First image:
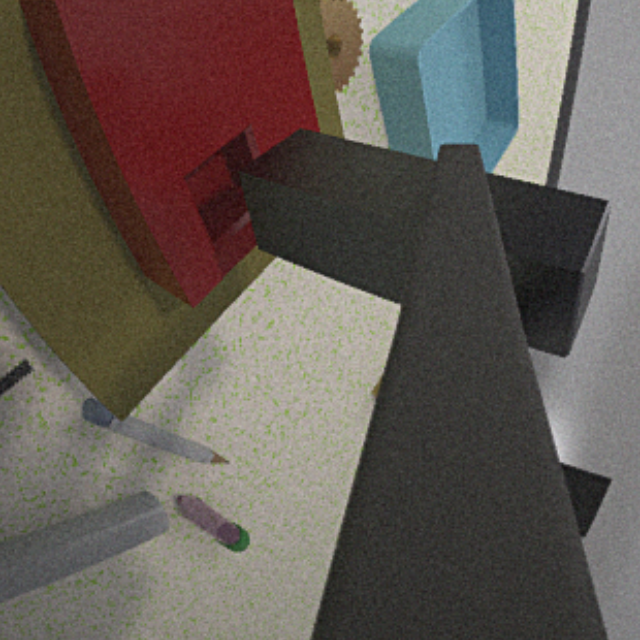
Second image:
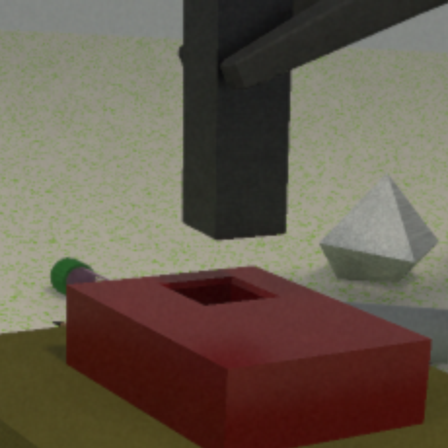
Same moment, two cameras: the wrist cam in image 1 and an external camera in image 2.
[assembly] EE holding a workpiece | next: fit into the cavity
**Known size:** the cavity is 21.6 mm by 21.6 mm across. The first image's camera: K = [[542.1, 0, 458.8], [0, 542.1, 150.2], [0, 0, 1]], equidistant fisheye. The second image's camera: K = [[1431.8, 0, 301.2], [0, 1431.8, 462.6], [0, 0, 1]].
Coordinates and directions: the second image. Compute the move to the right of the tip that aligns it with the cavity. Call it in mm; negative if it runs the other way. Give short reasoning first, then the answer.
Tip at [233, 229], cavity at [219, 290]
Gap along the axis ≈ 18.5 mm
Pushed straight in, it lands at [230, 296]
Its miss has a component of 11.6 px to the right
Scale that way ≈ 3.62 px/mm
Offset = 11.6 / 3.62 = 3.2 mm
=> -3.2

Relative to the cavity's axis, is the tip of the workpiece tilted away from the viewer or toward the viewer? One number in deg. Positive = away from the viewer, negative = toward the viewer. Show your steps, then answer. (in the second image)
If it were straight, the workpiece would be seen about 78° from end-on
It's seen about 77° from end-on
Its rear end leans 78 - 77 = 1° toward the viewer, so its tip points away from the viewer
=> +1

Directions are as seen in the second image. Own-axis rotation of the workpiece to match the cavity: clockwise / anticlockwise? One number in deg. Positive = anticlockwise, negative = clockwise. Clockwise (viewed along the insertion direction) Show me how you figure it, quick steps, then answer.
Across its tip, its midline runs from [200, 232] to [266, 226]
Matched to the cavity, that would run from [202, 233] to [264, 225]
So it's rolled about 7° clockwise
=> +7

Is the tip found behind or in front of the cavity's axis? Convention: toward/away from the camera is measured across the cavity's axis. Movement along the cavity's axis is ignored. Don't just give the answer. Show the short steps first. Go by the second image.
The second image: tip at [233, 229], cavity at [219, 290]
The first image: tip at [277, 187], cavity at [231, 189]
Let g be the gap along the axis, d the offset away from the second image's camera, and s the offset to the right in the second image
s ≈ 3.2 mm
In the second image it looks 16.5 mm out along the axis: 0.97 g + 0.25 d = 16.5
In the first image it looks -4.2 mm across the axis (down is positive): 0.94 d + 0.33 s = -4.2
Solving: g = 18.5 mm, d = -5.6 mm
=> in front
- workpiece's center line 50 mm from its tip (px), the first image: [478, 249]
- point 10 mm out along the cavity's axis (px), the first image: [258, 199]
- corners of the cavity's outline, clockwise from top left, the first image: [188, 179], [248, 132], [269, 196], [216, 245]
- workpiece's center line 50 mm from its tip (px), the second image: [237, 37]
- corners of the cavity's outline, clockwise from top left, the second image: [166, 284], [231, 277], [273, 295], [206, 303]
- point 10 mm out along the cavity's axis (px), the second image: [220, 255]
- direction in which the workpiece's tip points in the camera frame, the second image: [-0.04, 0.92, 0.38]
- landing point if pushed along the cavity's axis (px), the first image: [225, 168]
